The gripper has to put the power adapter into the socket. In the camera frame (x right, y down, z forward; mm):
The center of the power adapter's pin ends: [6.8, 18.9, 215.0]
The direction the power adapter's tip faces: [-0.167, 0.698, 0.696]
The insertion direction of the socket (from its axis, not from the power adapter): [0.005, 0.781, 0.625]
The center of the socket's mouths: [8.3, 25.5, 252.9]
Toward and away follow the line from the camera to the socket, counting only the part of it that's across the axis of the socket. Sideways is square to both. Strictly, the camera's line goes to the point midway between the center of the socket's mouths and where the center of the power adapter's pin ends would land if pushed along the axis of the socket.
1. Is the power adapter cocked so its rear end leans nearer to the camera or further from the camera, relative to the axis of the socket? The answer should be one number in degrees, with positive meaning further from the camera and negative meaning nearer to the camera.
-6
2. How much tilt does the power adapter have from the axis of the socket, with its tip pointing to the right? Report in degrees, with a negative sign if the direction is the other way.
-10
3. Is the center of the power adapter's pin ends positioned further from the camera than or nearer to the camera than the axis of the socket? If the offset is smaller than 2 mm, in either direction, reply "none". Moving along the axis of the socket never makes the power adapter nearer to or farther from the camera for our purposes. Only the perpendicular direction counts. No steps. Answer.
Nearer
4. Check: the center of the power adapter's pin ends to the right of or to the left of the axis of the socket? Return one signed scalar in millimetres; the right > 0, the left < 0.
-0.4
